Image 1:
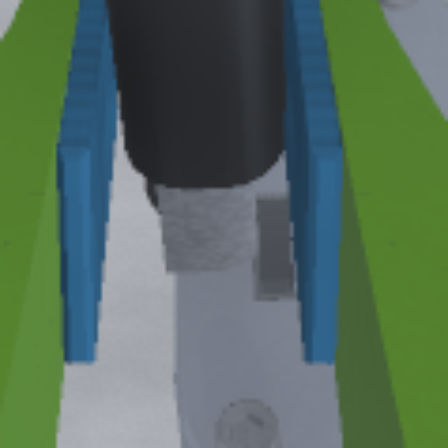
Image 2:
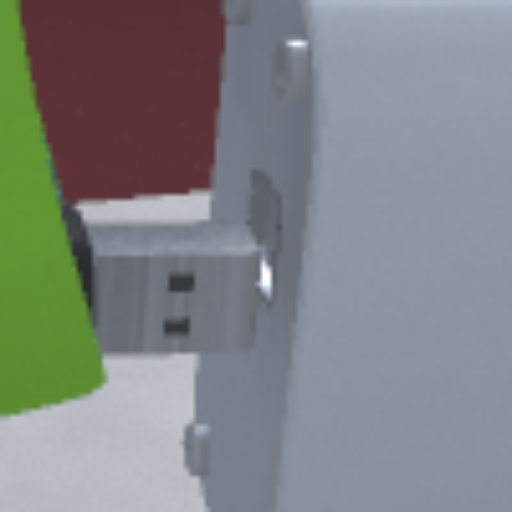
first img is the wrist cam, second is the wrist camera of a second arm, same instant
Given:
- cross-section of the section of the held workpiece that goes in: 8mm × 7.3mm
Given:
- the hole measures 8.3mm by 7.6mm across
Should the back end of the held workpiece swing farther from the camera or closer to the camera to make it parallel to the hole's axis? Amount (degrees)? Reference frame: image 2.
0°
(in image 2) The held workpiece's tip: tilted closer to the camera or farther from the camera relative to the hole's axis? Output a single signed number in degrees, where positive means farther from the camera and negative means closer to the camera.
0
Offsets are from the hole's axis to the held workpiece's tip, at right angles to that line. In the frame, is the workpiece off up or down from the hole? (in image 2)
down
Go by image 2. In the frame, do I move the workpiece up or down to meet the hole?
up
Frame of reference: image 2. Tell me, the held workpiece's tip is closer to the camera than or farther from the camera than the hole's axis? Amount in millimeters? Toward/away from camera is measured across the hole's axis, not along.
7 mm closer
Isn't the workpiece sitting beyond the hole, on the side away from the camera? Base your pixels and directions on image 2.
No
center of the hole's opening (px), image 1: (304, 244)
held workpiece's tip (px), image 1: (212, 226)
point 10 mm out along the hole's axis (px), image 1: (304, 170)
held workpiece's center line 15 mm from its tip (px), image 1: (203, 109)
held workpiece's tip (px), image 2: (246, 277)
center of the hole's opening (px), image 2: (262, 232)
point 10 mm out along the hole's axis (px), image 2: (131, 235)
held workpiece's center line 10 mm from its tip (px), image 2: (108, 281)
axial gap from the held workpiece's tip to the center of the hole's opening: 3 mm
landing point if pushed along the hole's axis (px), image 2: (288, 276)
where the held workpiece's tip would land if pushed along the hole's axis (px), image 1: (213, 249)
